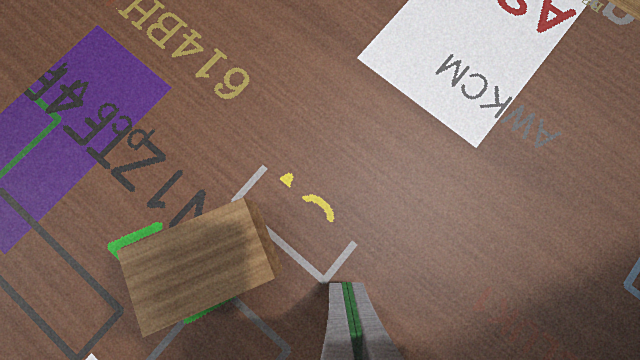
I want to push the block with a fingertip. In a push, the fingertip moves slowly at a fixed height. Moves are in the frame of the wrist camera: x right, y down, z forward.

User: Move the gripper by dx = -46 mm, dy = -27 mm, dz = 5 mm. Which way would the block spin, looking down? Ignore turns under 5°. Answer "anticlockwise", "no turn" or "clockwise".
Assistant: anticlockwise
